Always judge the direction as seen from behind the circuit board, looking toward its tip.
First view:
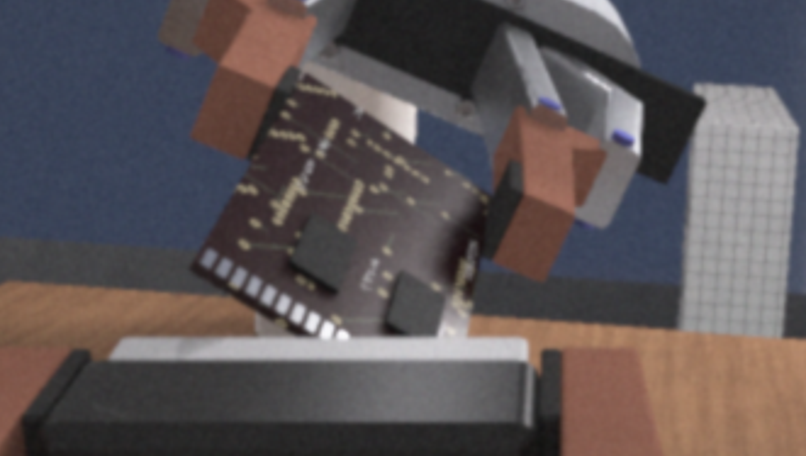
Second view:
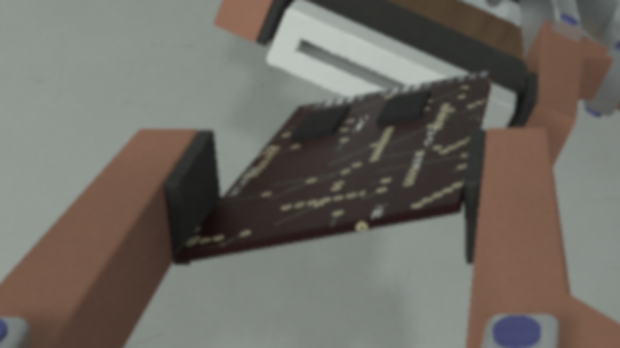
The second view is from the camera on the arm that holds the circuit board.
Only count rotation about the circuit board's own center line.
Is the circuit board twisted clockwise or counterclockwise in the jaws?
Counterclockwise
